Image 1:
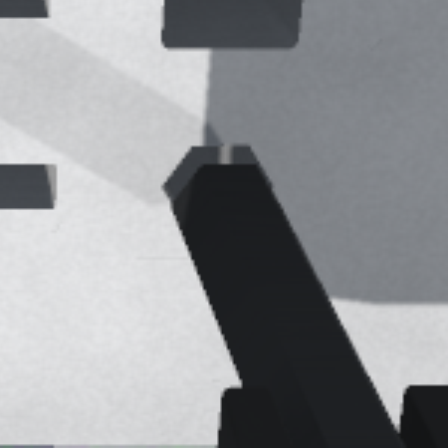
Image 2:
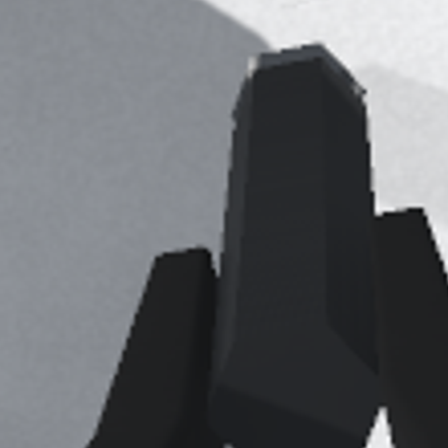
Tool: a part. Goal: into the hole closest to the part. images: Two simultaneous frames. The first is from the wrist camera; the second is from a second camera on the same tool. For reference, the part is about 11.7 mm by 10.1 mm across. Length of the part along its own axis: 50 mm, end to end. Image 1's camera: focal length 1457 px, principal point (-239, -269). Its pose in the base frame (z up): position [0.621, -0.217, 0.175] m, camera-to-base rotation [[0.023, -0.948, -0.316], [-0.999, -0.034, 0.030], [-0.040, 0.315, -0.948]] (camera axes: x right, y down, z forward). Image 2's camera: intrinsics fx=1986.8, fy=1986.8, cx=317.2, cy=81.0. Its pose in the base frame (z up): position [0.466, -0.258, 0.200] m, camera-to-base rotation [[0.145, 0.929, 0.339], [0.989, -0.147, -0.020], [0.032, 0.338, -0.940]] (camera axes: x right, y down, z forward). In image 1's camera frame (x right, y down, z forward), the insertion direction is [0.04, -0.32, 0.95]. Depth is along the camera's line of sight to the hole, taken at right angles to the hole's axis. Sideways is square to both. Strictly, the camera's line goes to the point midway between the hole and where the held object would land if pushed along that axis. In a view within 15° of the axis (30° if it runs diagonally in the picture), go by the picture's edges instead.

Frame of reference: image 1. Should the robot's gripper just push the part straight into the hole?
Yes. It's lined up and straight, so slide it straight in.
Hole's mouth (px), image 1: (217, 187)
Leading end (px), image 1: (225, 205)
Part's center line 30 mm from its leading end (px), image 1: (324, 422)
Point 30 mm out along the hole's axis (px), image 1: (304, 393)
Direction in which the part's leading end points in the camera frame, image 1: [0.01, -0.32, 0.95]
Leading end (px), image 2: (299, 117)
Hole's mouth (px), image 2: (298, 104)
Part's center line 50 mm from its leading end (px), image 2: (296, 404)
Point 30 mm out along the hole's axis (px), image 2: (307, 248)
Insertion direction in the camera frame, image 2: [-0.03, -0.34, 0.94]
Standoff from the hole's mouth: 3.2 mm
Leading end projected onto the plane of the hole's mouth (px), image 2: (298, 104)
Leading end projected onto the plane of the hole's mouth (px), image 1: (217, 186)
